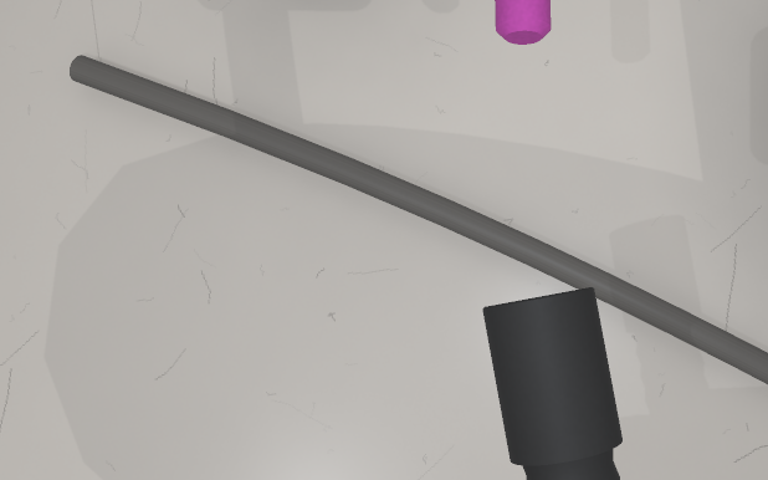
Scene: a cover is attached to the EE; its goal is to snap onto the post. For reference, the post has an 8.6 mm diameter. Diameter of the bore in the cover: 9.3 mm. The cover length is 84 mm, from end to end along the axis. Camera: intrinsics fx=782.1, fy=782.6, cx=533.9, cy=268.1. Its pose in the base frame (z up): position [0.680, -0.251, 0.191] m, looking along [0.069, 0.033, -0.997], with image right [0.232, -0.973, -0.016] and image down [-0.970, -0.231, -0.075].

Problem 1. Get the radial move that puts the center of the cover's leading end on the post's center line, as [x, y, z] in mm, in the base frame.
[-0.3, 1.1, -2.5]
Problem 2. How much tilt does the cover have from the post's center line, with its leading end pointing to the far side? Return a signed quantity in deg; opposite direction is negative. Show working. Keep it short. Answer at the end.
If it were straight, the cover would be seen about 88° from end-on
It's seen about 90° from end-on
Its rear end leans 90 - 88 = 2° to the far side, so its leading end points to the near side
So: -2
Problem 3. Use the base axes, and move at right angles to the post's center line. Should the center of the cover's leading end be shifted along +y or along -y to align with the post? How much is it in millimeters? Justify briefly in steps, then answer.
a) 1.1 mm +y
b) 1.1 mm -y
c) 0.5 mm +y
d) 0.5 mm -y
Move right ≈ -1.1 mm, along [0.26, -0.97, -0.01]
Move to the far side ≈ 2.5 mm, along [0.00, 0.01, -1.00]
y: -1.1 × -0.97 + 2.5 × 0.01 = 1.1 mm
So: a
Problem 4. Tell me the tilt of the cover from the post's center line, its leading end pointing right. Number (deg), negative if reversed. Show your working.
Leading end at (538, 296)
20 mm back along its center line: (562, 430)
If it were straight, that would be at (541, 434)
The difference has a component of 21.3 px right
At about 6.83 px/mm, that's 21.3 / 6.83 = 3.1 mm
Its rear end leans asin(3.1 / 20) = 9° that way, so its leading end points left
So: -9
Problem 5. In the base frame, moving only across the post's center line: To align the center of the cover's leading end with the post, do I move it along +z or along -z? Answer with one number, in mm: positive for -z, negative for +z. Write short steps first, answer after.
Move right ≈ -1.1 mm, along [0.26, -0.97, -0.01]
Move to the far side ≈ 2.5 mm, along [0.00, 0.01, -1.00]
z: -1.1 × -0.01 + 2.5 × -1.0 = -2.5 mm
So: 2.5
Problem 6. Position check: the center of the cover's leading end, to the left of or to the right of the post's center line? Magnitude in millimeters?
Right, 1.1 mm
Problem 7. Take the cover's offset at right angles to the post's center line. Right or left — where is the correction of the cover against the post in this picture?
Left
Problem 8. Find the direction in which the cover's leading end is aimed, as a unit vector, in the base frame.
[0.91, 0.41, 0.04]
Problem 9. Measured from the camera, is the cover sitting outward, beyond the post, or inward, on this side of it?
Inward
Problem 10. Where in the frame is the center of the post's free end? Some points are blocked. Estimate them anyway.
(523, 37)
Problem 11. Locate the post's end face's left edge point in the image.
(504, 38)
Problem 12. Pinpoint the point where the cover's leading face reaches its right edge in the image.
(593, 286)
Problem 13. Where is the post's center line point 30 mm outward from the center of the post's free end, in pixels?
(528, 230)
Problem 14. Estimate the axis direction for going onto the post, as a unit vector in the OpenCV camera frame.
[-0.03, -1.00, 0.08]
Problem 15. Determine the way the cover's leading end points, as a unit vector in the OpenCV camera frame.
[-0.18, -0.98, 0.04]
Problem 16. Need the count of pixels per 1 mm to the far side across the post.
2.4
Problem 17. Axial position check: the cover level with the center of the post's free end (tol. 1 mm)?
No
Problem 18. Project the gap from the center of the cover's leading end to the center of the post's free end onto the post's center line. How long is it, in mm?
40.3 mm
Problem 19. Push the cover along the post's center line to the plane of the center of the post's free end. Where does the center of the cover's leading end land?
(530, 31)
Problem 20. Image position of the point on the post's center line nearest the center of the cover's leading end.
(530, 297)
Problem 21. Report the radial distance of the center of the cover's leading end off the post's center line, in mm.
2.7 mm
